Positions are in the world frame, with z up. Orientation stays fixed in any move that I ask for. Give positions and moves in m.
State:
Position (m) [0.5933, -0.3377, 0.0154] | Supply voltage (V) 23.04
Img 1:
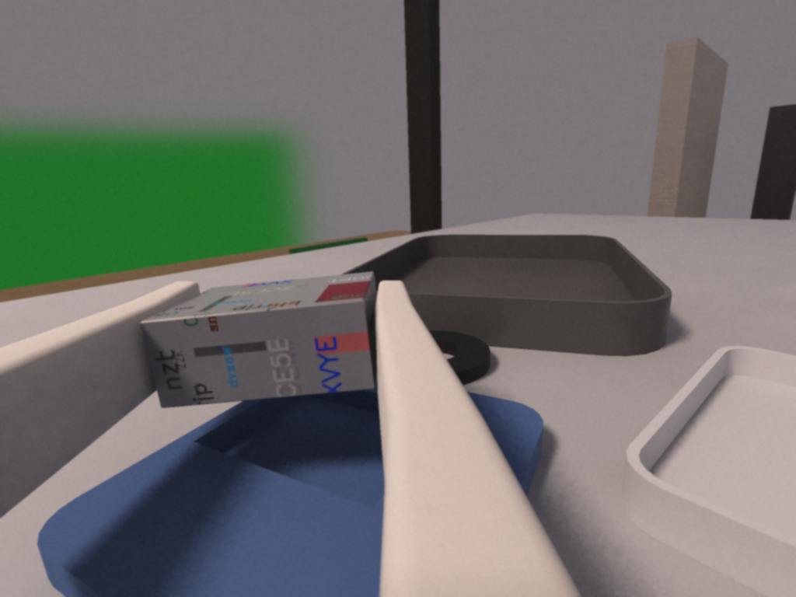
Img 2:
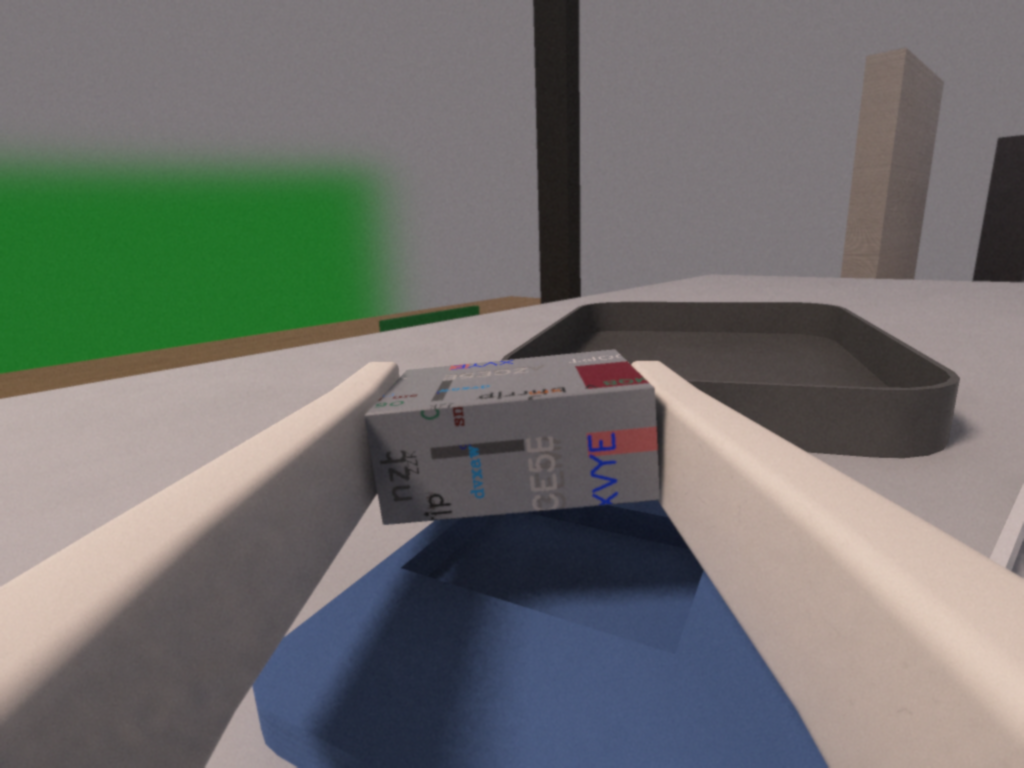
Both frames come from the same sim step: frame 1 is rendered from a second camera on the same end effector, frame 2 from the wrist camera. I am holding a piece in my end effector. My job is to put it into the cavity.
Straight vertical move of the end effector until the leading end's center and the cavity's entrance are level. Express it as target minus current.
[0.0000, 0.0000, -0.0174]
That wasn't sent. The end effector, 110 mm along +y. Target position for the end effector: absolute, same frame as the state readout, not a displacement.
[0.5933, -0.2277, 0.0154]
